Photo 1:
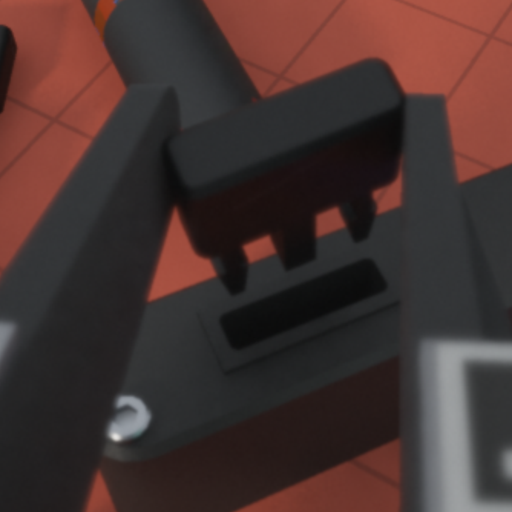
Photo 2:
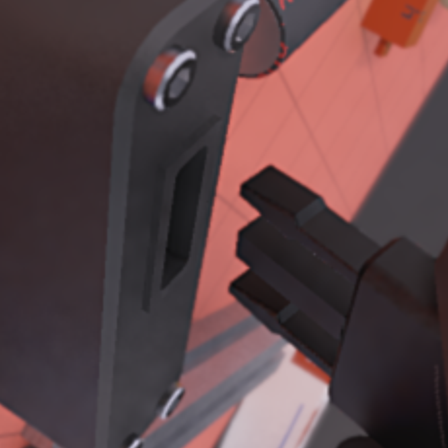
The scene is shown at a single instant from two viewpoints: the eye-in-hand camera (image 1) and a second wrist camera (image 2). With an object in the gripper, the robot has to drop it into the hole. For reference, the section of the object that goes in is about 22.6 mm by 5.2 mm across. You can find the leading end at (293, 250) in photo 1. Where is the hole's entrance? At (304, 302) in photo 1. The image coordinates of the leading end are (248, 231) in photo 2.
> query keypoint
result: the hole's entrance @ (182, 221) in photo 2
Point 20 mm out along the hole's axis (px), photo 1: (301, 217)
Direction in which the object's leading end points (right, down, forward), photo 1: [-0.02, 0.44, 0.90]
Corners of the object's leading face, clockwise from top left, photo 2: (239, 183), (271, 162), (256, 272), (227, 293)
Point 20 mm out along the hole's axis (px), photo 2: (323, 308)
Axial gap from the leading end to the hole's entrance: 7 mm
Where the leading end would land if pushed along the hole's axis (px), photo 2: (202, 203)
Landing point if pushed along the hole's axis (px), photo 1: (294, 278)

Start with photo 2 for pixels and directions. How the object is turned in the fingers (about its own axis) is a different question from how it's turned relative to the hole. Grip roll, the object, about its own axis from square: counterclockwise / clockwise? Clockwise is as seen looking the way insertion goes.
Counterclockwise

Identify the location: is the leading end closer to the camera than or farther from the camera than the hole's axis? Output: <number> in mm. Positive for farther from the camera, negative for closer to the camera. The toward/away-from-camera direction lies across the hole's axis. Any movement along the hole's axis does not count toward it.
3

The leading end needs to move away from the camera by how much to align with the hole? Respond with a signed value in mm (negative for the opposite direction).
-3

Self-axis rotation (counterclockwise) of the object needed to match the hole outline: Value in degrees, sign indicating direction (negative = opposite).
0

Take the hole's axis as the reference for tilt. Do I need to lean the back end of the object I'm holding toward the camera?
No.

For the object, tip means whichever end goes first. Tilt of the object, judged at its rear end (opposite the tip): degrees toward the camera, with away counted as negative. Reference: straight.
11°
